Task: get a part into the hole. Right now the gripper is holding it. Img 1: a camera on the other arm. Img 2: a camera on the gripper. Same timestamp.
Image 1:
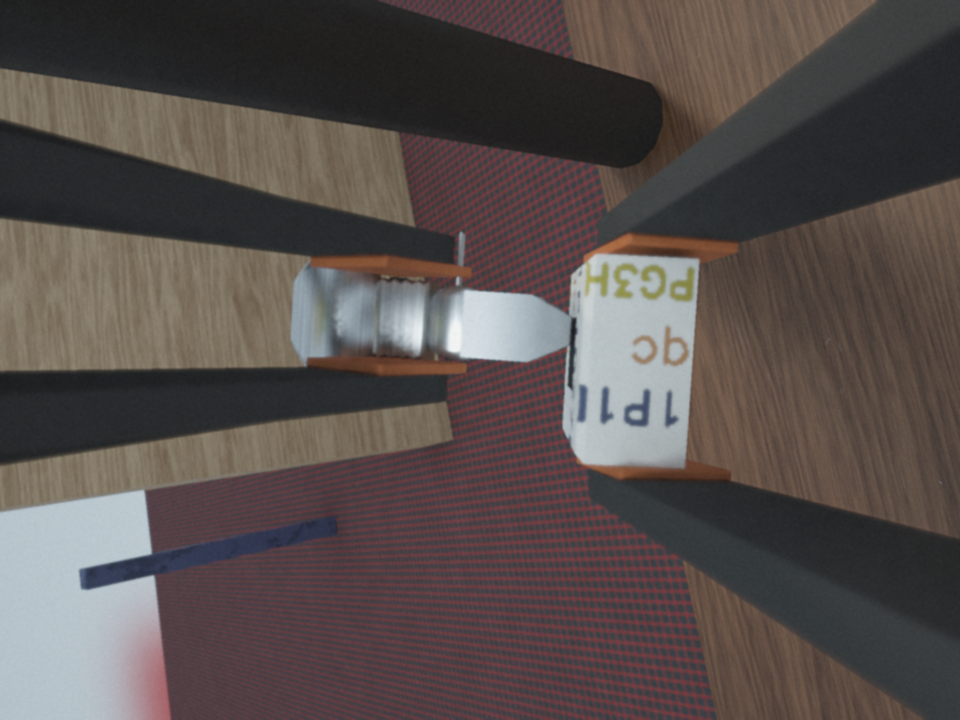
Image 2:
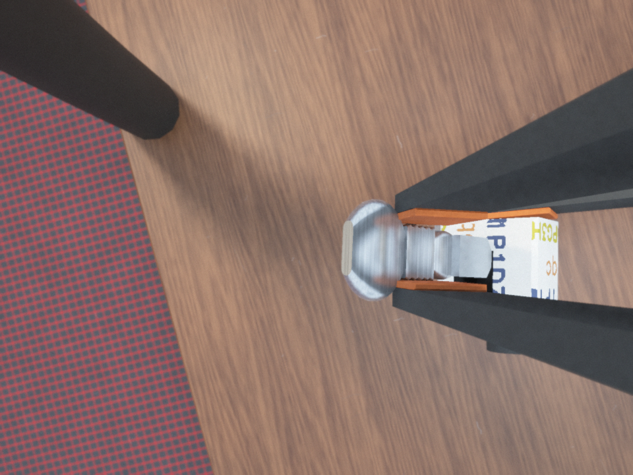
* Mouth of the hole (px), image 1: (571, 353)
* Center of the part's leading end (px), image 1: (571, 331)
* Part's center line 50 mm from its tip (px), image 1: (309, 312)
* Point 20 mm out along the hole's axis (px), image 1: (461, 347)
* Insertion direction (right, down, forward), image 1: [1.00, 0.06, -0.04]
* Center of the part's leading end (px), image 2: (484, 258)
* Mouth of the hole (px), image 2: (472, 271)
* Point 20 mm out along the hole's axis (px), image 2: (438, 270)
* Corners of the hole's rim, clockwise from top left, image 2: (454, 250), (493, 250), (492, 294), (453, 291)
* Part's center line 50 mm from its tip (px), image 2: (355, 248)
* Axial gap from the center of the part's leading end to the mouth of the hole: 0.6 mm
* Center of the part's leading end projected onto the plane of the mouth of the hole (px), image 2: (485, 258)
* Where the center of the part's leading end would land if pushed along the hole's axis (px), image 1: (575, 331)
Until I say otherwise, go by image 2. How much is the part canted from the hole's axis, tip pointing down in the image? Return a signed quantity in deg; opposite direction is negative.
1
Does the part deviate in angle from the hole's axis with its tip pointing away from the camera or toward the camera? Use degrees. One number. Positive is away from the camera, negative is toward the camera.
-11
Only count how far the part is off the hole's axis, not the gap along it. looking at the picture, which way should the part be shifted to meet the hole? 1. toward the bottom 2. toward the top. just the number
1
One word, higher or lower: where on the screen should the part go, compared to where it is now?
lower
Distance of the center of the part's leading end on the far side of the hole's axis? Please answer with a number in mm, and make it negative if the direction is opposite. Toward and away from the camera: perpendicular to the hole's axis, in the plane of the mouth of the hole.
-4.0
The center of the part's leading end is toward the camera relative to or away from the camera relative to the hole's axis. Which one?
Toward
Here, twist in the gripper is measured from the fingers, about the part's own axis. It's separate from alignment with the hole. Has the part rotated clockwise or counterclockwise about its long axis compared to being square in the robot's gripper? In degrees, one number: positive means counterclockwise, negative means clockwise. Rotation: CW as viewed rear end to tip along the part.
0
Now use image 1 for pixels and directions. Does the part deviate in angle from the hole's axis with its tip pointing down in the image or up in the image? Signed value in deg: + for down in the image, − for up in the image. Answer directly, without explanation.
1
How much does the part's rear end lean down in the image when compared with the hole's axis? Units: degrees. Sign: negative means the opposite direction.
-1
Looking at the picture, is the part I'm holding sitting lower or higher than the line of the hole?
higher
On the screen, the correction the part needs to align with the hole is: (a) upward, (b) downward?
(b) downward
